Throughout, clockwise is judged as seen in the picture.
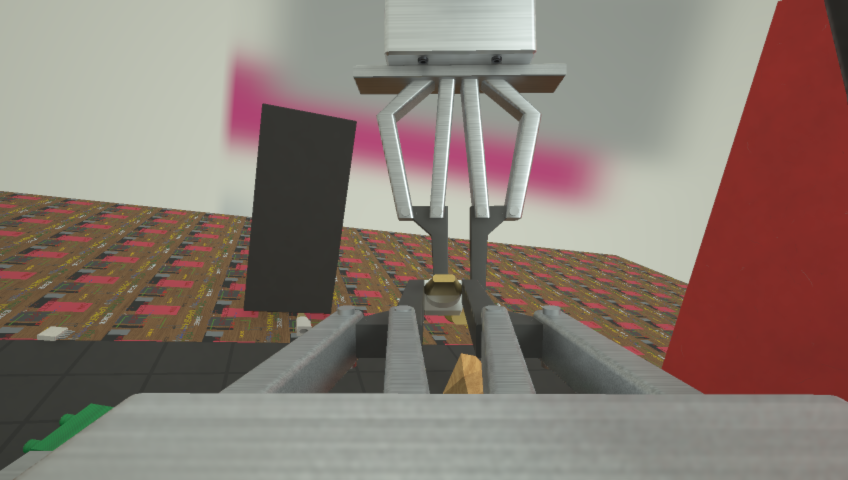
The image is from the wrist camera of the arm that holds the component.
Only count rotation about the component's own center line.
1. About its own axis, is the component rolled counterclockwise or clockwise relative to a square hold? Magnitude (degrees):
0°
